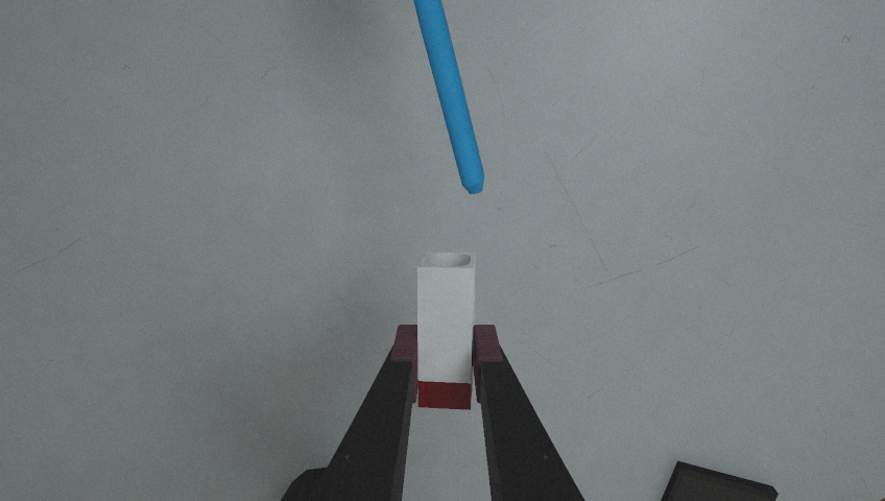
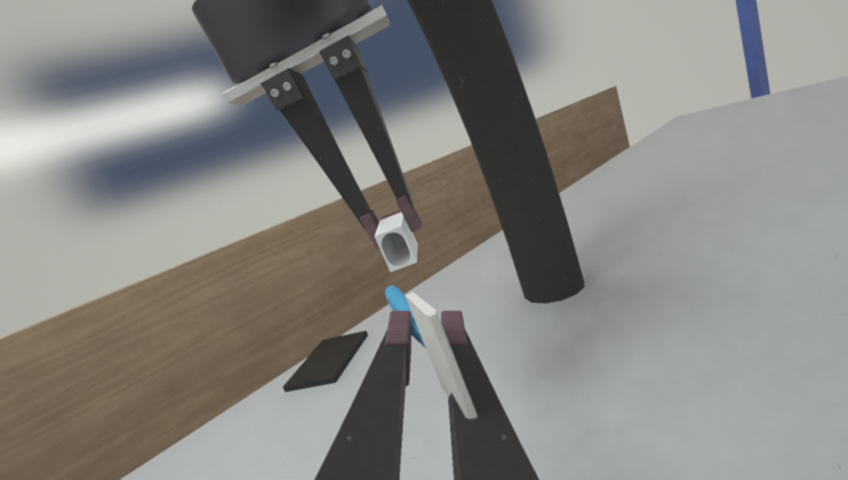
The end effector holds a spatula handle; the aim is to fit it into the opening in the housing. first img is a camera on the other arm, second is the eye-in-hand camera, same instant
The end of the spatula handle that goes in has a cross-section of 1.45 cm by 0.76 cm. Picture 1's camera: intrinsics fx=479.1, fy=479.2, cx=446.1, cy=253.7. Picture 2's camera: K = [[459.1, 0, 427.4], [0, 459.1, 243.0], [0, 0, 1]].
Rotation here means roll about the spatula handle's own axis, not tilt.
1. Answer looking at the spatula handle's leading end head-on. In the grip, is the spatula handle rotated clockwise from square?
Yes
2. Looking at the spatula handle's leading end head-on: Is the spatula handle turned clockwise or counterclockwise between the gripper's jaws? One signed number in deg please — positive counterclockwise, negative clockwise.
-21
